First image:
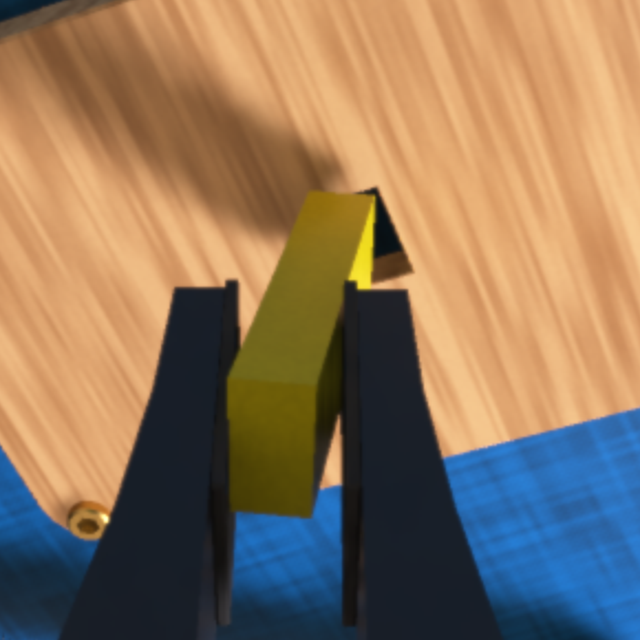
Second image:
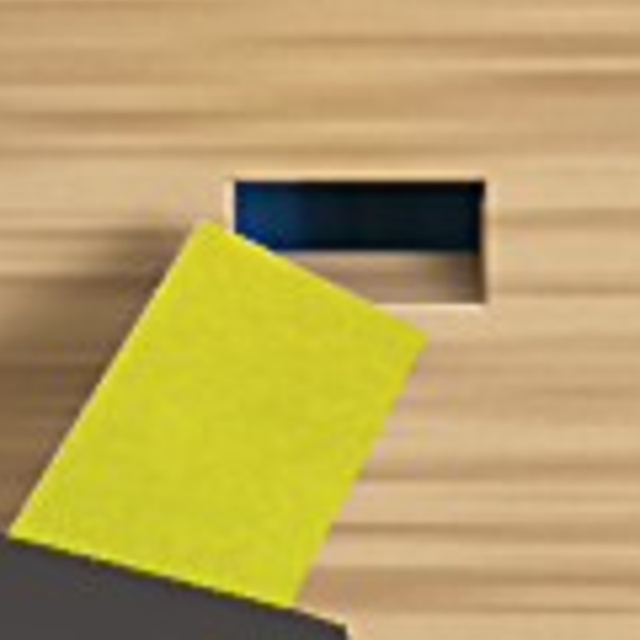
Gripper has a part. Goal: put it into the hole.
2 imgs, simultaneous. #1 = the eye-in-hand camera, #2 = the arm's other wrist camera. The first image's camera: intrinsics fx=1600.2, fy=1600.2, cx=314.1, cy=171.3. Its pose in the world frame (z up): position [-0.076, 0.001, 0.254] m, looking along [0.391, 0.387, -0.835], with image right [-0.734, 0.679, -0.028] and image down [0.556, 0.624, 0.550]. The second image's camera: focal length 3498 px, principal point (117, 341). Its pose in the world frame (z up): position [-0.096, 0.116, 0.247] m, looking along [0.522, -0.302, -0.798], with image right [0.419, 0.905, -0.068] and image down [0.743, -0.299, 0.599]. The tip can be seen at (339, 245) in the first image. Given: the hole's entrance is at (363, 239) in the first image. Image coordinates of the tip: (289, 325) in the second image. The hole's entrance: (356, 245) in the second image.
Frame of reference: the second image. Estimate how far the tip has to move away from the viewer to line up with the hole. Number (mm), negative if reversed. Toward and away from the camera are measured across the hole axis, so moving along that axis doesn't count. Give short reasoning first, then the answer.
The second image: tip at (289, 325), hole at (356, 245)
The first image: tip at (339, 245), hole at (363, 239)
Let g be the gap along the axis, d the offset away from the second image's camera, and s the offset to the right in the second image
s ≈ -3.0 mm
In the second image it looks 3.9 mm out along the axis: 0.58 g + 0.82 d + 0.01 s = 3.9
In the first image it looks -2.6 mm across the axis (right is positive): -0.95 d + 0.3 s = -2.6
Solving: g = 4.2 mm, d = 1.8 mm
Answer: -1.8

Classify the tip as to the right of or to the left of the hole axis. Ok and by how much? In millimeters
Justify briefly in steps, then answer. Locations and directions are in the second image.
Tip at (289, 325), hole at (356, 245)
Gap along the axis ≈ 4.3 mm
Pushed straight in, it lands at (292, 272)
Its miss has a component of 62.8 px to the left
Scale that way ≈ 20.81 px/mm
Offset = 62.8 / 20.81 = 3.0 mm
Answer: Left, 3.0 mm

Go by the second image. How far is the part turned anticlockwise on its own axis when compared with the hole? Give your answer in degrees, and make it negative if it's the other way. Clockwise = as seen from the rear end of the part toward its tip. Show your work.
Across its tip, its midline runs from (178, 269) to (401, 382)
Matched to the hole, that would run from (172, 304) to (409, 347)
So it's rolled about 21° clockwise
Answer: -21

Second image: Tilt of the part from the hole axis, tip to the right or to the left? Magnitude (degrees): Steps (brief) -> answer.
Tip at (289, 325)
10 mm back along its center line: (219, 452)
If it were straight, that would be at (283, 457)
The difference has a component of 64.2 px to the left
At about 22.17 px/mm, that's 64.2 / 22.17 = 2.9 mm
Its rear end leans asin(2.9 / 10) = 17° that way, so its tip points to the right
Answer: Right, 17°

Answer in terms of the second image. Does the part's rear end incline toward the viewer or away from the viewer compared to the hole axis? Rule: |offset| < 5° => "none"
none
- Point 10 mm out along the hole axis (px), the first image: (363, 295)
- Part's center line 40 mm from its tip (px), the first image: (284, 407)
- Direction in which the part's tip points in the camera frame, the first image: [0.13, -0.30, 0.95]
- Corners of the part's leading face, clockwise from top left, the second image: (201, 217), (427, 331), (375, 431), (156, 319)
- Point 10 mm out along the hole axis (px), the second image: (353, 372)
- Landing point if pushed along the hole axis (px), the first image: (340, 222)
